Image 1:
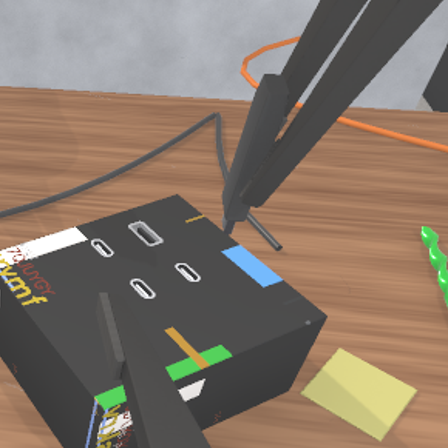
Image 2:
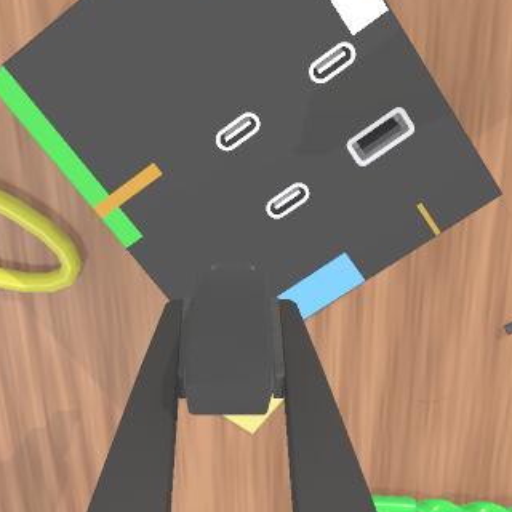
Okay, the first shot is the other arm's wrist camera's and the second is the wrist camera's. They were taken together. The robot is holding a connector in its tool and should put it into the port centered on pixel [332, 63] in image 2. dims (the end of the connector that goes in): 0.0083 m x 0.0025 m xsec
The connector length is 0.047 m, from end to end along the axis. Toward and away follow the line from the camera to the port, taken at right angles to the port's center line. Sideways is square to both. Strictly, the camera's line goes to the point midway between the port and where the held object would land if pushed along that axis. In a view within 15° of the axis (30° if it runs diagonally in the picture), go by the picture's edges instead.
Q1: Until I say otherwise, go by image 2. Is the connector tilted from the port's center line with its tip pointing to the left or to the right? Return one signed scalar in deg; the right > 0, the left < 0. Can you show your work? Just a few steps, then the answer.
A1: Tip at (233, 268)
30 mm back along its center line: (230, 341)
If it were straight, that would be at (232, 339)
The difference has a component of 2.4 px to the left
At about 6.25 px/mm, that's 2.4 / 6.25 = 0.4 mm
Its rear end leans asin(0.4 / 30) = 1° that way, so its tip points to the right
Answer: +1
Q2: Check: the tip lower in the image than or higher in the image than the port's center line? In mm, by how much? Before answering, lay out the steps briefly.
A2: Tip at (233, 268), port at (332, 63)
Gap along the axis ≈ 30.3 mm
Pushed straight in, it lands at (233, 219)
Its miss has a component of 156.6 px toward the bottom of the picture
Scale that way ≈ 4.5 px/mm
Offset = 156.6 / 4.5 = 34.8 mm
Answer: 34.8 mm lower
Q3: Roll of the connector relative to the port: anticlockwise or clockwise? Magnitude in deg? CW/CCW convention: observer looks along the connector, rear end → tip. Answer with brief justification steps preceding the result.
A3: Across its tip, its midline runs from (212, 268) to (254, 269)
Matched to the port, that would run from (216, 280) to (250, 257)
So it's rolled about 36° clockwise
Answer: 36 deg clockwise
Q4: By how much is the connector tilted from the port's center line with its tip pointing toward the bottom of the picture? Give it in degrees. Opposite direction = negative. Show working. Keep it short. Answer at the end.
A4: Tip at (233, 268)
30 mm back along its center line: (230, 341)
If it were straight, that would be at (232, 339)
The difference has a component of 1.7 px toward the bottom of the picture
At about 5.56 px/mm, that's 1.7 / 5.56 = 0.3 mm
Its rear end leans asin(0.3 / 30) = 1° that way, so its tip points toward the top of the picture
Answer: -1
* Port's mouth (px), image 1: (102, 247)
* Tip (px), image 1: (226, 227)
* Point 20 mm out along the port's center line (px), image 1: (109, 203)
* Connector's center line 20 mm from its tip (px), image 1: (245, 172)
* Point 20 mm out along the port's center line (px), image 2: (344, 77)
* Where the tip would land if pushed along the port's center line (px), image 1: (203, 297)
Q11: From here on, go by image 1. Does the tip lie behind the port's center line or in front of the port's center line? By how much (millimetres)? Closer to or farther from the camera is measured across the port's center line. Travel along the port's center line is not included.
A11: 15.0 mm in front
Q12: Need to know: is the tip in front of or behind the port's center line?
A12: In front
